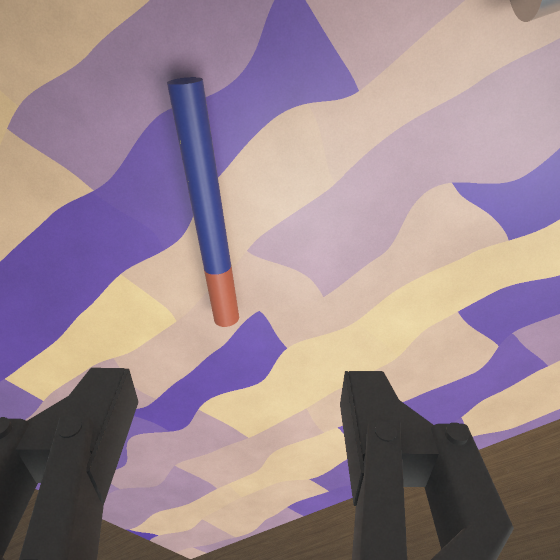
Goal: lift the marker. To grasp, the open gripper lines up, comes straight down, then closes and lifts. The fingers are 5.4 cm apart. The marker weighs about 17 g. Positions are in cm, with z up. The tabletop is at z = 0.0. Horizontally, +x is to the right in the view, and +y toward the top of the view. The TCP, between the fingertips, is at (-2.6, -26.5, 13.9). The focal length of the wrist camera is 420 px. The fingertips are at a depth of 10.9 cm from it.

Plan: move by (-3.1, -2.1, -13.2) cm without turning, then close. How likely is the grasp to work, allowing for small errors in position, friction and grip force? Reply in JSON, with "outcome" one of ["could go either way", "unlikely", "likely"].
{"outcome": "likely"}

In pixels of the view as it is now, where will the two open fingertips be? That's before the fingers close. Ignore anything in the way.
(154, 219) and (254, 221)
